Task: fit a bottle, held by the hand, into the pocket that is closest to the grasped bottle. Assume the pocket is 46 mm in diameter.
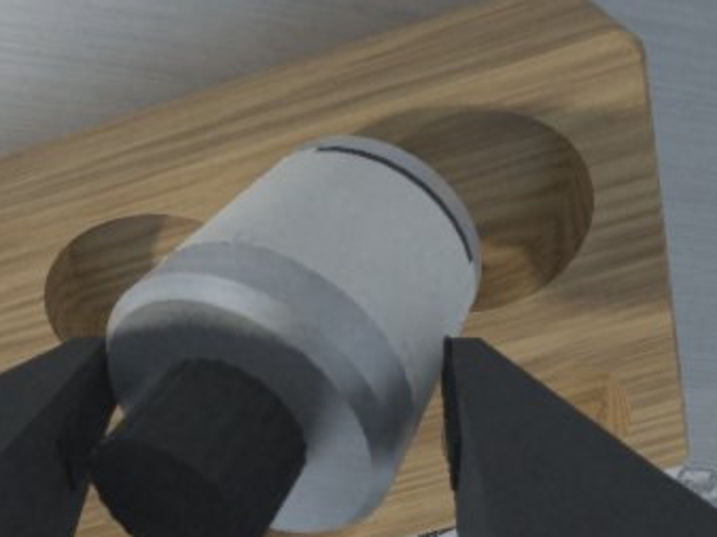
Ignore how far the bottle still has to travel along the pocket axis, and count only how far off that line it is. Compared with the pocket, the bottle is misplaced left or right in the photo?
Left
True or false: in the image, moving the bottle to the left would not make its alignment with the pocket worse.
False
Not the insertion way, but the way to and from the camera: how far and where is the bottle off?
9.8 mm too close to the camera
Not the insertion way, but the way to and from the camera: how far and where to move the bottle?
9.8 mm farther from the camera
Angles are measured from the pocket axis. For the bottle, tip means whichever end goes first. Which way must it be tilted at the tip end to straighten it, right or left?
left
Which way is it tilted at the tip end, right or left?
right
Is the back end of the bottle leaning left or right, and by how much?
Left, 25°
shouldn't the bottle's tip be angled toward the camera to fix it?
yes
